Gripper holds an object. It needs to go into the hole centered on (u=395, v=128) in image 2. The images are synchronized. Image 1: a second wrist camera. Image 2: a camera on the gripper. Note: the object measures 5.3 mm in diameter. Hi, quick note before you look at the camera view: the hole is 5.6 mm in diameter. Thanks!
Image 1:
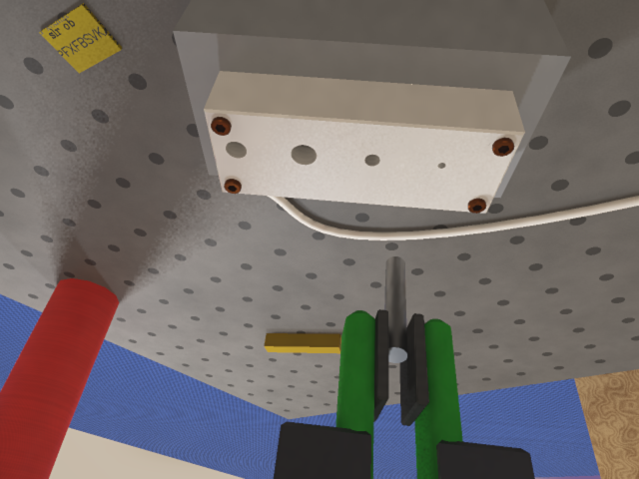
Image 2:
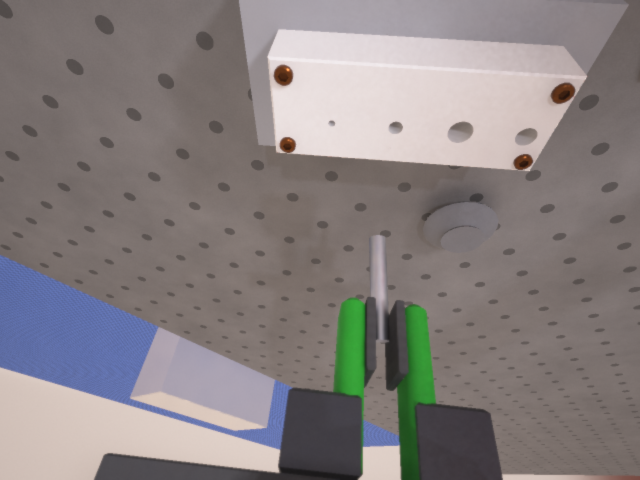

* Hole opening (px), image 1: x=372, y=160
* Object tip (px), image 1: x=395, y=263
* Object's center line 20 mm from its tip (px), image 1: x=395, y=316
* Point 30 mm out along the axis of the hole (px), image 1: x=370, y=223
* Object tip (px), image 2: x=377, y=238
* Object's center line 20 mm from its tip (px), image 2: x=379, y=300
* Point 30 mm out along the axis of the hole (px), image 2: x=399, y=179
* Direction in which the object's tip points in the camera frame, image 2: [0.04, -0.91, 0.40]
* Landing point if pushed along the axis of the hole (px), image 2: x=376, y=143
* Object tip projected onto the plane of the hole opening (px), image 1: x=393, y=145
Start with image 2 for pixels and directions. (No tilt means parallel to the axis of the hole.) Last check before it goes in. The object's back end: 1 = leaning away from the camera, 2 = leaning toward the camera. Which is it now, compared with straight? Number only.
1
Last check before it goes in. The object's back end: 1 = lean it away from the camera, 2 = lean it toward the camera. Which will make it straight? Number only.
2
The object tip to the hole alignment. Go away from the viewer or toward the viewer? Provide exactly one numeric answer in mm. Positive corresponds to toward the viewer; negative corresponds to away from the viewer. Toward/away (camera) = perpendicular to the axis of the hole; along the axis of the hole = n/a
6.3
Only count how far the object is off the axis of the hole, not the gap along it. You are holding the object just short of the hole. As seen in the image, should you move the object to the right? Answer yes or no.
Yes
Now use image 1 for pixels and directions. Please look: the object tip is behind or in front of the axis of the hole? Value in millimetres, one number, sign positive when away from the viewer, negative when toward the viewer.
-6.8
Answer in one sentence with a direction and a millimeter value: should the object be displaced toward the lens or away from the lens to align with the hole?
It should be displaced 6.8 mm away from the lens.
